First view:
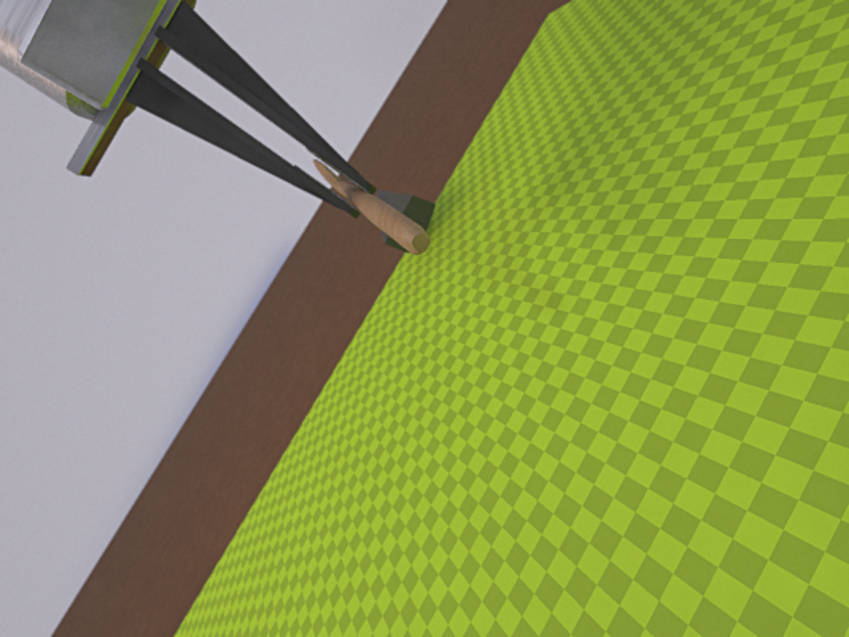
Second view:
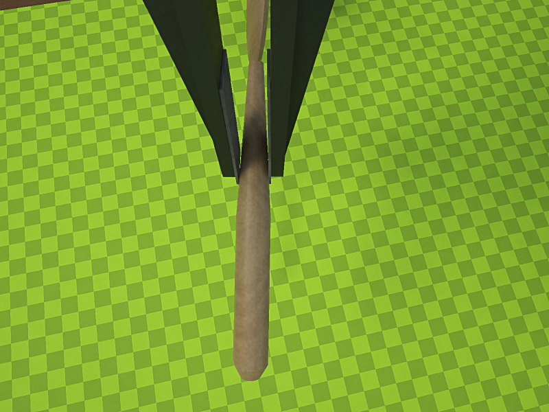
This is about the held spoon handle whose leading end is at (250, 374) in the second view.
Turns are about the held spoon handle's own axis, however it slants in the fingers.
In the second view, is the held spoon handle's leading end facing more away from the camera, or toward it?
Away
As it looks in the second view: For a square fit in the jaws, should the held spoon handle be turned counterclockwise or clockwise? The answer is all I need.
Clockwise
